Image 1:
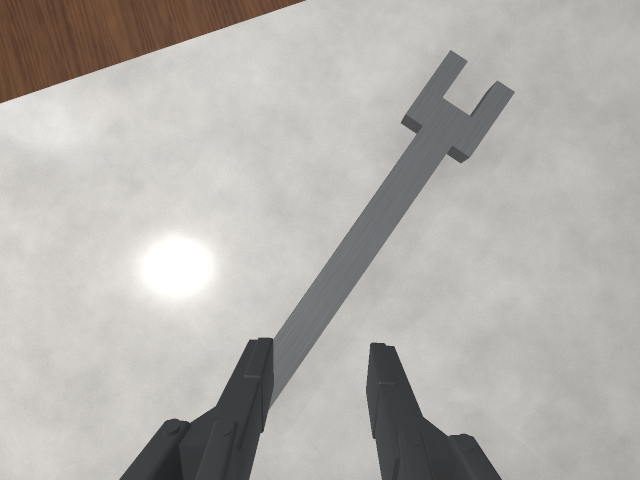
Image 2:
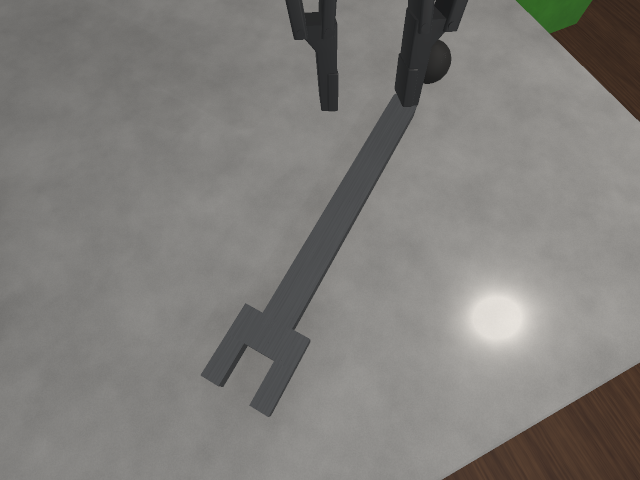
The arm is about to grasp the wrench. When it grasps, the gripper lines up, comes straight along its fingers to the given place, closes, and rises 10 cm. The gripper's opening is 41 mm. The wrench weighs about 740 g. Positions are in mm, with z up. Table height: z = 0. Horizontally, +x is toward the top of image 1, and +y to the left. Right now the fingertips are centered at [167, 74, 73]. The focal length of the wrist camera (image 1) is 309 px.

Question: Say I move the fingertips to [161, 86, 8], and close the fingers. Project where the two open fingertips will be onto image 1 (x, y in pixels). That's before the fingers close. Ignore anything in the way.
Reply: [270, 337] and [334, 340]

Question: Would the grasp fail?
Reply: Yes
